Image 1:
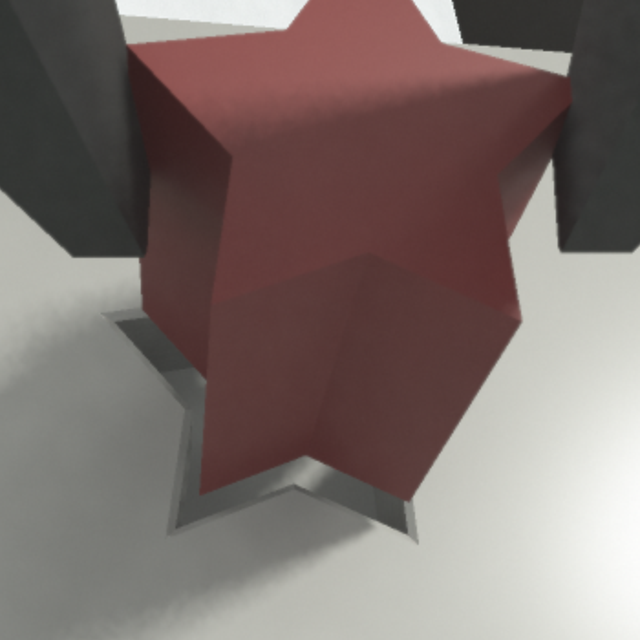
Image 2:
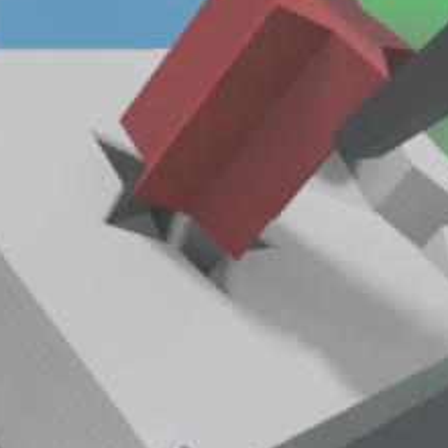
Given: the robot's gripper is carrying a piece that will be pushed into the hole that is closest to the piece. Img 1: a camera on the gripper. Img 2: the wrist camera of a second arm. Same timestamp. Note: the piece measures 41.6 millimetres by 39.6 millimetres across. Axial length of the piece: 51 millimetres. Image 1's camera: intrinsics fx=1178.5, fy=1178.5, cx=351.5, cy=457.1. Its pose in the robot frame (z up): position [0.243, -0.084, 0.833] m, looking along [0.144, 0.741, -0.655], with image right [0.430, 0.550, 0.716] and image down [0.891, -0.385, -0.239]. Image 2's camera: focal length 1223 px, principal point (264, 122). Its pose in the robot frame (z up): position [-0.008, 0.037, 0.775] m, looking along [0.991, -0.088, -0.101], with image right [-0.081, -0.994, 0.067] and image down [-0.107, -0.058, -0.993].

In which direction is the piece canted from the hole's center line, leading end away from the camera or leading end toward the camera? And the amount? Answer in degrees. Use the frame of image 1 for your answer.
0°

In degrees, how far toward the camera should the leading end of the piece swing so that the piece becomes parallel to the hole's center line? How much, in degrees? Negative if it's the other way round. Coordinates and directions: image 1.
0

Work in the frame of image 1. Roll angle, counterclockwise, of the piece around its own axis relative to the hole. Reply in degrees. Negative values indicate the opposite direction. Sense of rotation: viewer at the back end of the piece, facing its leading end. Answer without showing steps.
0

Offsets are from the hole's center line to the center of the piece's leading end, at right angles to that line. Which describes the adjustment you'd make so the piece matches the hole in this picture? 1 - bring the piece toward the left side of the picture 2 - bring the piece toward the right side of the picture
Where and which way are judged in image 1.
1

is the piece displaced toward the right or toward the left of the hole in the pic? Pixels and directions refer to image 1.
toward the right
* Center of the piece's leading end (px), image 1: (305, 366)
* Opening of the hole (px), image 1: (295, 381)
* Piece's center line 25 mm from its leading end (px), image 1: (329, 272)
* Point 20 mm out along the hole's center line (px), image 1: (311, 313)
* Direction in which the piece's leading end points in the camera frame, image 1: [-0.14, 0.33, 0.93]
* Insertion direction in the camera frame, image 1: [-0.14, 0.33, 0.93]
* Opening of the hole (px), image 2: (181, 207)
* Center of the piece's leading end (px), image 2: (194, 186)
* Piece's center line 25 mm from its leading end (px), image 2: (260, 102)
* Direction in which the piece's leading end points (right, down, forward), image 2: [-0.57, 0.72, 0.40]
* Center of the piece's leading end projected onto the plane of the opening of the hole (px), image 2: (180, 204)
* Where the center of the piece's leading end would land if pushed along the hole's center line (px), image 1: (301, 384)

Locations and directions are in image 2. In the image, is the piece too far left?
Yes
